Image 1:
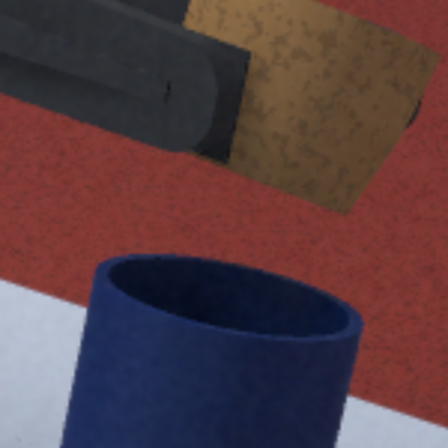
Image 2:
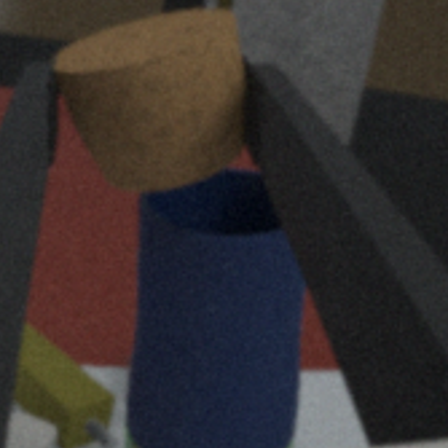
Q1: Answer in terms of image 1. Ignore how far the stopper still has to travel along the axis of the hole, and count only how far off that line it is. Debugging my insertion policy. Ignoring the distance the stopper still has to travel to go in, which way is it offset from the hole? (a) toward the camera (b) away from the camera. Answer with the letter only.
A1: b
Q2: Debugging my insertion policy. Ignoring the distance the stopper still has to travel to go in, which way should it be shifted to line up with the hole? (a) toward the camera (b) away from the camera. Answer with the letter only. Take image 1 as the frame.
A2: a
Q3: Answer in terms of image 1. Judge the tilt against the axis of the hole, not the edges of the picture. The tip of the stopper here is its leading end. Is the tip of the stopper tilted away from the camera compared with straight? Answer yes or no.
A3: no
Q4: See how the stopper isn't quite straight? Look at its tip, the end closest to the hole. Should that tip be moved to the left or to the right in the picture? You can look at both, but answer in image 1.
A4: Right
